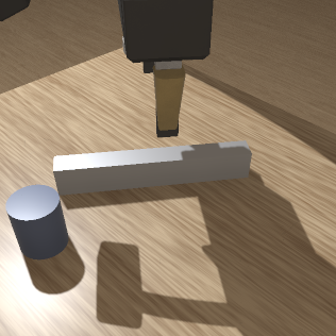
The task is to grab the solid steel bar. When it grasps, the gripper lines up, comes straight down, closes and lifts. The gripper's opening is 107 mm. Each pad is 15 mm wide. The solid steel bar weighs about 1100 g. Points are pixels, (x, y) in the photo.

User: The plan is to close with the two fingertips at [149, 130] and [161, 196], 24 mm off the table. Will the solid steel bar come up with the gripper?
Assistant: Yes
